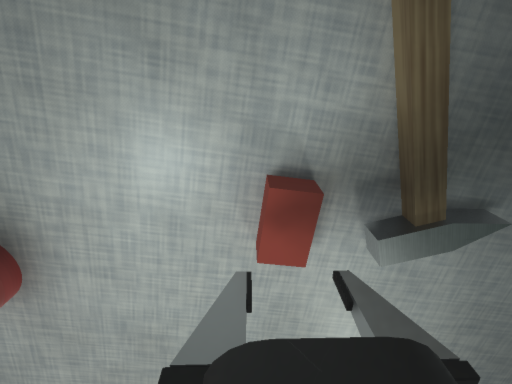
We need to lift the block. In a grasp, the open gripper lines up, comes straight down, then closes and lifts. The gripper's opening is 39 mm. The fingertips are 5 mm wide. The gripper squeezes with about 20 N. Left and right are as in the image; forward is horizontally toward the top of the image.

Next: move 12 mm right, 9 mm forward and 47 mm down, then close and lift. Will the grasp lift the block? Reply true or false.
false

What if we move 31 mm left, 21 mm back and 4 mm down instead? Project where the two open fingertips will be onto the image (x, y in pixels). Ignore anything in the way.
(192, 302) and (267, 300)

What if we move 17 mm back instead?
(251, 302) and (328, 301)

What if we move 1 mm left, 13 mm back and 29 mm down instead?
(249, 259) and (314, 258)

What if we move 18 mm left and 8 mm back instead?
(215, 289) and (294, 288)

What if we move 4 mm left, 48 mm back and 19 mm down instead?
(244, 317) and (307, 316)

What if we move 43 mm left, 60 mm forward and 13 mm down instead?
(150, 144) and (240, 144)

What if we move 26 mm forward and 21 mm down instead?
(250, 206) and (325, 206)
